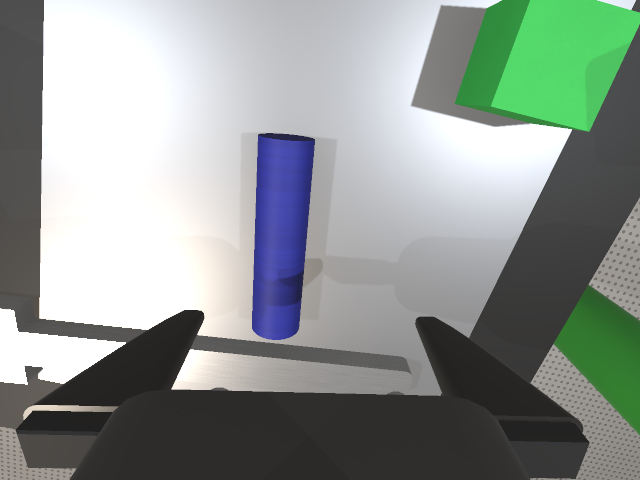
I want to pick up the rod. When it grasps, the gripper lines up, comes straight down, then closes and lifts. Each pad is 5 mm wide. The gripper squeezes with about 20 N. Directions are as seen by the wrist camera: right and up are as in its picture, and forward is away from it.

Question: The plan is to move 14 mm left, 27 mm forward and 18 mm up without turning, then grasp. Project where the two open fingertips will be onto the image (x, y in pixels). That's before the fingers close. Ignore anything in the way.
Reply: [190, 258] and [364, 263]

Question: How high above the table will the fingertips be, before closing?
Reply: 34 mm

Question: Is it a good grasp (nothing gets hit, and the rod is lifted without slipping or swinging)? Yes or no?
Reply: No
